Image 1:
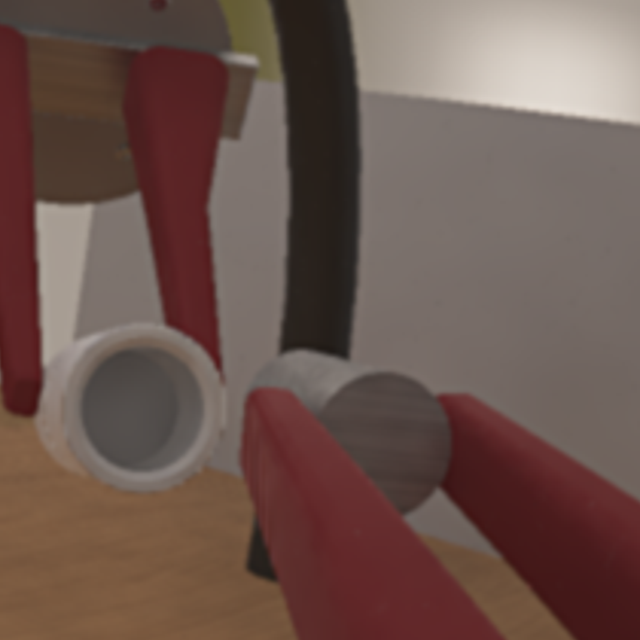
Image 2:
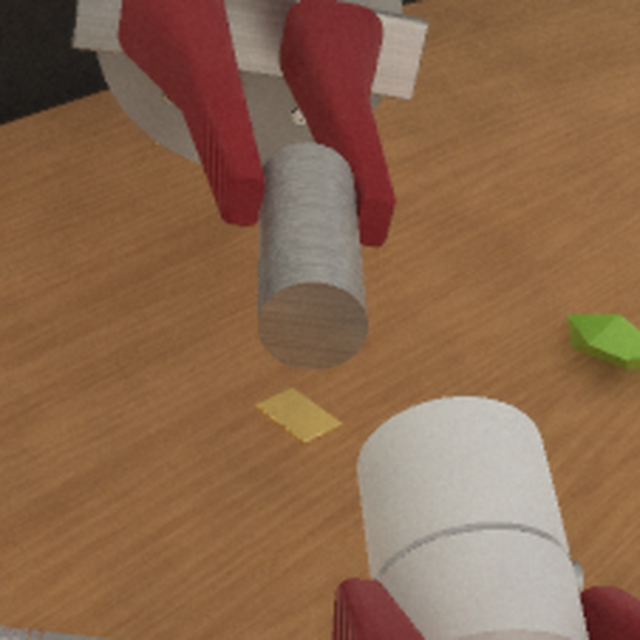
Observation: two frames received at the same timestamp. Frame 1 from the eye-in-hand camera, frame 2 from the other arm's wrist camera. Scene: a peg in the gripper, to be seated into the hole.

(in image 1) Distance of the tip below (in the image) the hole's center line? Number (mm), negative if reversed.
-0.1
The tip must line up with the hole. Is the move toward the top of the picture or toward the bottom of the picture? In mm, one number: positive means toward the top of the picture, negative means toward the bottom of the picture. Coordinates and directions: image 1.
-0.1
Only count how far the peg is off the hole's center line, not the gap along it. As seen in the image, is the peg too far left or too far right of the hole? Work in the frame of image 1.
Too far right
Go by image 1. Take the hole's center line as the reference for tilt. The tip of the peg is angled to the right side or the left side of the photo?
It is angled to the right side.
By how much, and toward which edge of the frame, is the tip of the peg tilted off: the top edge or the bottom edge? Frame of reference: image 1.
5° toward the top edge
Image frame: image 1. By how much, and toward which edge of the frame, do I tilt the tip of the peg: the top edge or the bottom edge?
5° toward the bottom edge
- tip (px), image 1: [300, 409]
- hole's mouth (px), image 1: [144, 409]
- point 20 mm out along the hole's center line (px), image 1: [175, 410]
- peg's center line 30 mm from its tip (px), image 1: [359, 436]
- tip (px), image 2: [312, 327]
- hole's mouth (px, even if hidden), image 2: [449, 459]
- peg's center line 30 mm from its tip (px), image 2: [307, 211]
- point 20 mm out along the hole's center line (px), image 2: [427, 350]
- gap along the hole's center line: 21.1 mm
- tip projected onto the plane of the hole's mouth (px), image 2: [327, 442]
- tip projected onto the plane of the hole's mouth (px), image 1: [255, 408]
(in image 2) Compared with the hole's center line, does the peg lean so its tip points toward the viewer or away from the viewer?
toward
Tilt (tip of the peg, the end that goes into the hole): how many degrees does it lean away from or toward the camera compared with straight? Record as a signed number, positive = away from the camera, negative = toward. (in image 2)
-7°
